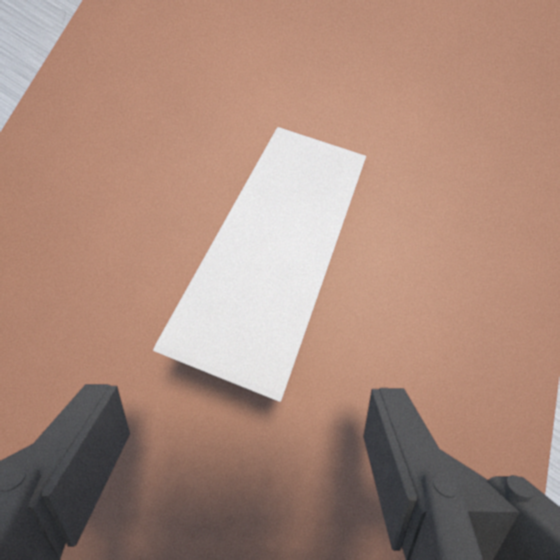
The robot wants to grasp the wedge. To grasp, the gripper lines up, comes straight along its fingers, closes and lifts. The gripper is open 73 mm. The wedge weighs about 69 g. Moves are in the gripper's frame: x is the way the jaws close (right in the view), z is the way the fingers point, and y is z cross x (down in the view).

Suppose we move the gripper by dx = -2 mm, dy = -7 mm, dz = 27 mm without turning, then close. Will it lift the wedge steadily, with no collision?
Yes
